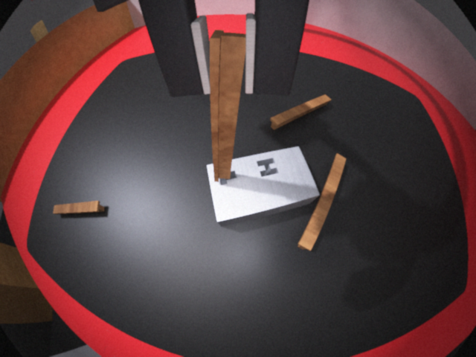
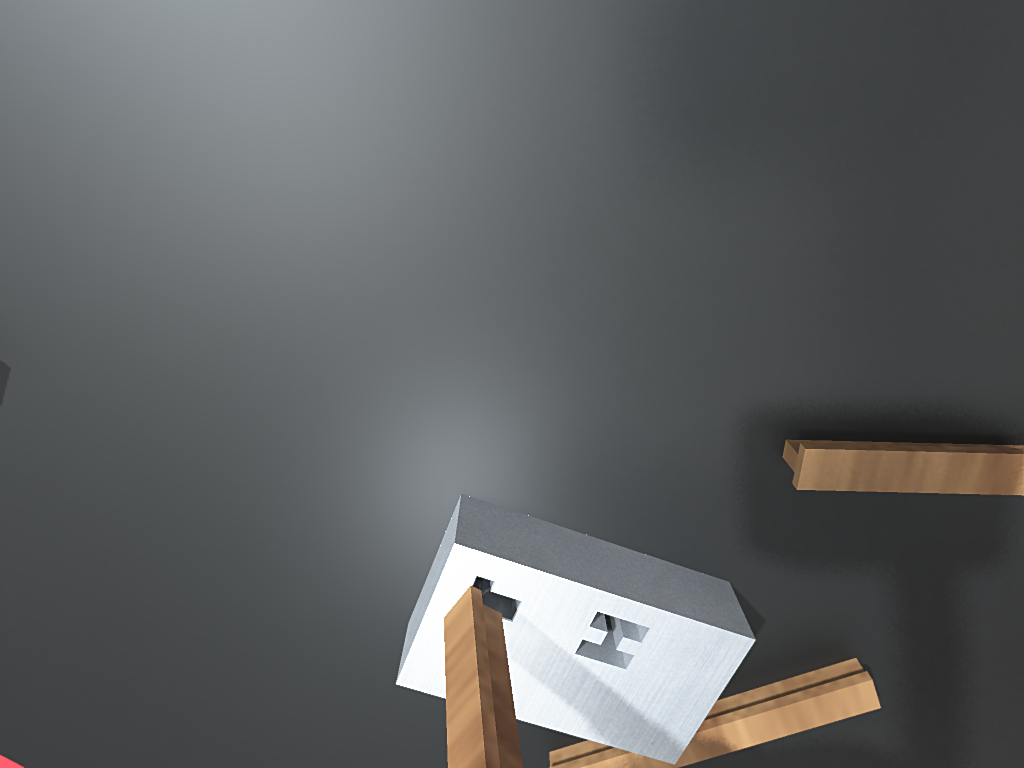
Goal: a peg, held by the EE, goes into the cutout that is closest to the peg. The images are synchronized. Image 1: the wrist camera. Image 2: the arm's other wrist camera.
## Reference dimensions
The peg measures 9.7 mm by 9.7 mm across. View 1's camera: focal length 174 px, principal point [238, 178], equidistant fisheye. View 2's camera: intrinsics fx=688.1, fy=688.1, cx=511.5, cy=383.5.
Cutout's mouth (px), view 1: [227, 175]
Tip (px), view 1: [222, 175]
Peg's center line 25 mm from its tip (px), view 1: [223, 153]
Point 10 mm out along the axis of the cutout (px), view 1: [226, 168]
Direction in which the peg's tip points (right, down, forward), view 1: [-0.09, 0.45, 0.89]
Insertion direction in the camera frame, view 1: [0.02, 0.42, 0.91]
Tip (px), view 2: [476, 611]
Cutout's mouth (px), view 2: [492, 603]
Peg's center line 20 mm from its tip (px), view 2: [483, 688]
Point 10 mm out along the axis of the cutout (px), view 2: [491, 637]
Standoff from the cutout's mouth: 3.1 mm
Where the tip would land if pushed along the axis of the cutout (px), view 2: [477, 601]
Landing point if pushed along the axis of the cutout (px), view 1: [223, 177]

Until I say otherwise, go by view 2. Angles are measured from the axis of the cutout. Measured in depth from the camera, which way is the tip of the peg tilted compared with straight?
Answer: Toward the camera

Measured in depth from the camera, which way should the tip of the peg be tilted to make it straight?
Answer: Away from the camera

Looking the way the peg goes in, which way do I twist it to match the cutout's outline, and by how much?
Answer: Counterclockwise, 15.2°

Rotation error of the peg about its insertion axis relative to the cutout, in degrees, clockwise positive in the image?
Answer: +15.2

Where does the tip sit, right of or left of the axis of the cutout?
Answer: Left

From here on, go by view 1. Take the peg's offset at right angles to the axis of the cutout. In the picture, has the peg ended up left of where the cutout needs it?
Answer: Yes

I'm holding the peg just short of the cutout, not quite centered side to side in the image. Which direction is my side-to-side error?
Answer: Leftward.
